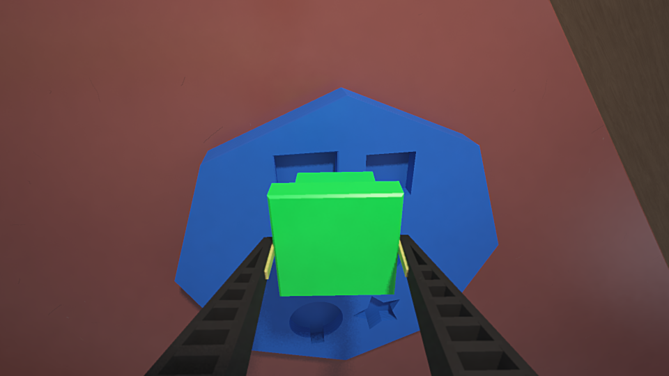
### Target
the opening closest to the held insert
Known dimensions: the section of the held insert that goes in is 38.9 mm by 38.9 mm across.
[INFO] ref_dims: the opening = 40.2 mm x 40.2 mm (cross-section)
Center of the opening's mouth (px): (307, 182)
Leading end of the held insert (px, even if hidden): (335, 203)
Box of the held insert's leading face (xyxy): [300, 172, 369, 231]
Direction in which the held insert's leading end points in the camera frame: [0.00, -0.45, 0.89]
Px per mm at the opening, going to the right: 1.5
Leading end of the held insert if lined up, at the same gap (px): (312, 216)
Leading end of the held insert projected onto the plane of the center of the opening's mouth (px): (326, 171)
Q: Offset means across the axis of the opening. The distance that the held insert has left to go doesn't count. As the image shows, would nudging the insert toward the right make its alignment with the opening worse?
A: Yes
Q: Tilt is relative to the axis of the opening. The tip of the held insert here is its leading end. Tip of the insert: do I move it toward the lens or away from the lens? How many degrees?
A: Toward the lens, 4°
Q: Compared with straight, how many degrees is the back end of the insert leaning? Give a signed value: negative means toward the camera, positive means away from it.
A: -4°
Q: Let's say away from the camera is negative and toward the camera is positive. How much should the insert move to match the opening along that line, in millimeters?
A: -4.9 mm
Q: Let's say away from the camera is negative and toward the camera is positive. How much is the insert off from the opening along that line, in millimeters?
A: +4.9 mm
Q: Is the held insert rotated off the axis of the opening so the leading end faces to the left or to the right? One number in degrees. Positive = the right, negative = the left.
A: 7
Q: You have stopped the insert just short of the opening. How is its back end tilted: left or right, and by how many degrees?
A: Left, 7°
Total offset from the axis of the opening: 14.6 mm
